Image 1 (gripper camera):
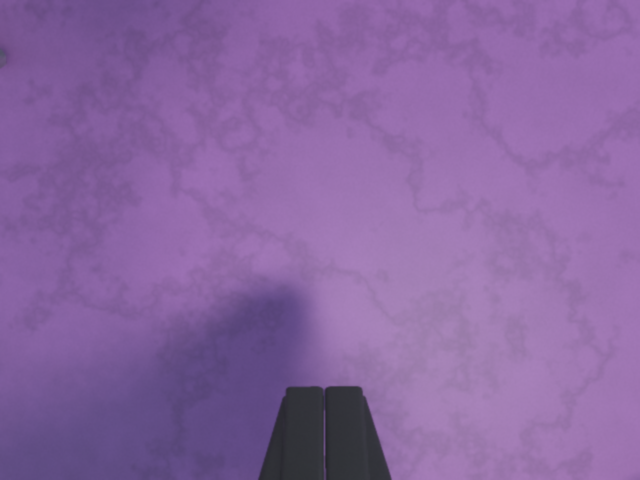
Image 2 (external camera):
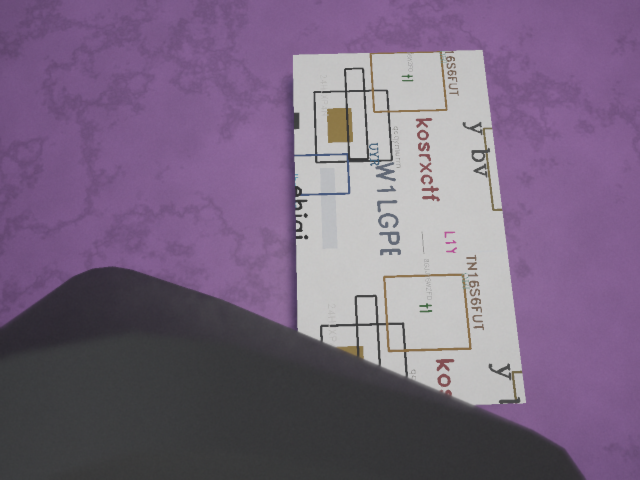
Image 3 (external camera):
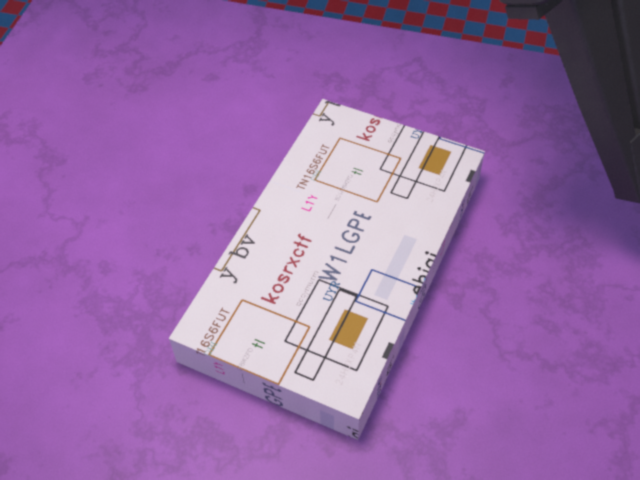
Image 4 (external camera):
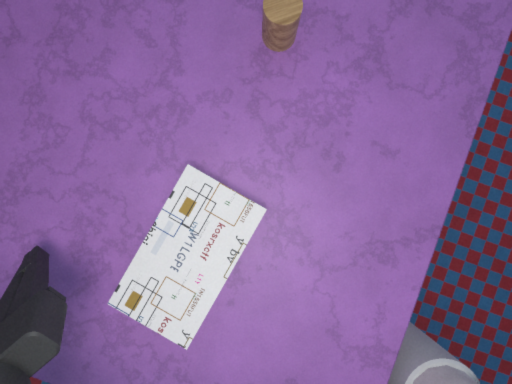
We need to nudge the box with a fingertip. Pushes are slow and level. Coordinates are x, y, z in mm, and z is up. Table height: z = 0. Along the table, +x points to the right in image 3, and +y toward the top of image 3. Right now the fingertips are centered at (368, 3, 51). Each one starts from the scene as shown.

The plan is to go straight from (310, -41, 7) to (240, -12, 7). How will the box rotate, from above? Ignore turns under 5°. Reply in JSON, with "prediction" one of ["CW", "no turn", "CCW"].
{"prediction": "no turn"}

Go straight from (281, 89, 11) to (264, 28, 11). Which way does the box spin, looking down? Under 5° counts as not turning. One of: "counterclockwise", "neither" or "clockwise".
clockwise

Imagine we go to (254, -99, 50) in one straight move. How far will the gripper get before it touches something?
All the way

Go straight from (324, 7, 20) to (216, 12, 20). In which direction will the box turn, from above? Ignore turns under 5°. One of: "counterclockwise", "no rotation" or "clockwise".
counterclockwise

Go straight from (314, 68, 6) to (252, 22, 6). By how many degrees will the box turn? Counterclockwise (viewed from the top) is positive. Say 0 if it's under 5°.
0

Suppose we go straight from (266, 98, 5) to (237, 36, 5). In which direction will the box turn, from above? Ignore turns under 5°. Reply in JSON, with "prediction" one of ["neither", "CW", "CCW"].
{"prediction": "neither"}

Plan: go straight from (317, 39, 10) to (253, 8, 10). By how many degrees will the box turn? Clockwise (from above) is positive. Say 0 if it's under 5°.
-17

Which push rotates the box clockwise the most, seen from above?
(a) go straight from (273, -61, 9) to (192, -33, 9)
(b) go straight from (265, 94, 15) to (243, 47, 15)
(a)

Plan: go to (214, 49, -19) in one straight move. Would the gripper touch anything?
Yes
